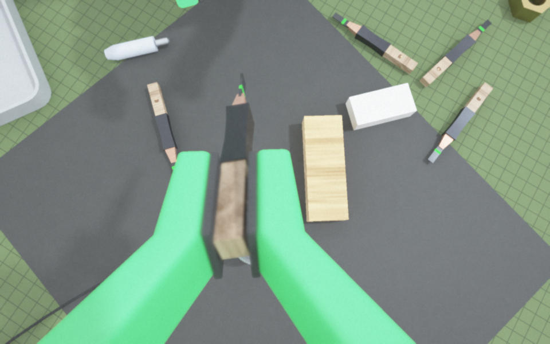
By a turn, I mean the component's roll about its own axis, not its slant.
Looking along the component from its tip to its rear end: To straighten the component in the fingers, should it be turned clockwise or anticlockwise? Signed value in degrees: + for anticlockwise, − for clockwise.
+10
